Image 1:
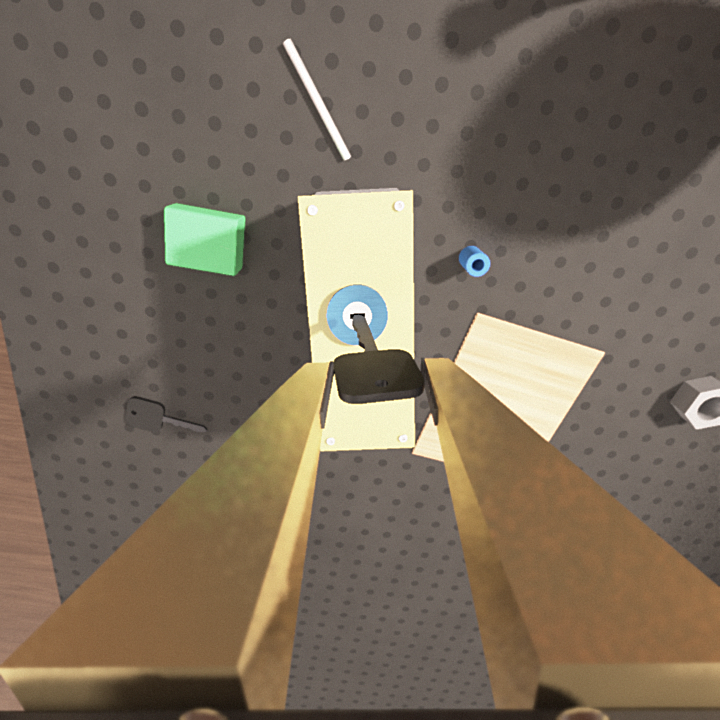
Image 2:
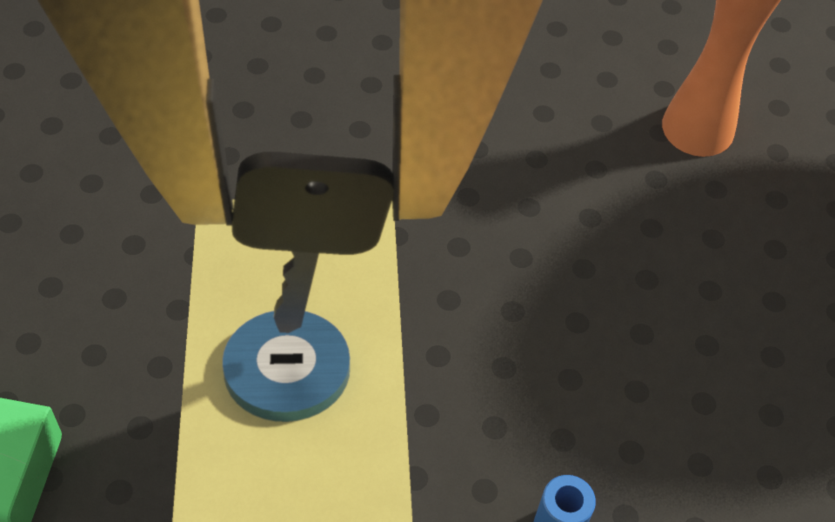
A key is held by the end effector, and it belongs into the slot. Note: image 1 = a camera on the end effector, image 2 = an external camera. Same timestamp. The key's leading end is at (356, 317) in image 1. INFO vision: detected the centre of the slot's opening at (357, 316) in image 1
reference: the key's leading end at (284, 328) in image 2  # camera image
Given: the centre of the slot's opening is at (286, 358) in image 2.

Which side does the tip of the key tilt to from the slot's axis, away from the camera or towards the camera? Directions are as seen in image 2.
Away
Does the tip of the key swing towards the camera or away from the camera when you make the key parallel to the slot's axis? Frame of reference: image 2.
Towards
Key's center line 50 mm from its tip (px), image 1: (378, 379)
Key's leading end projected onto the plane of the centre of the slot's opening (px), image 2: (285, 353)
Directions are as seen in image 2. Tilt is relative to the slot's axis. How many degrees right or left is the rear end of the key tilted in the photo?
7° right.
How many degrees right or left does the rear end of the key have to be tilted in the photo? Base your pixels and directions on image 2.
7° left.
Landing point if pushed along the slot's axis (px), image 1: (356, 312)
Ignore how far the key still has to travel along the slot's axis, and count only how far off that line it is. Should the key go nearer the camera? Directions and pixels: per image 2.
Yes
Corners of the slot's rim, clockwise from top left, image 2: (270, 354), (303, 353), (302, 363), (269, 364)
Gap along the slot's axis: 9 mm
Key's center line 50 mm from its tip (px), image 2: (313, 195)
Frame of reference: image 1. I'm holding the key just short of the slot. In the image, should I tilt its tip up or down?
Down
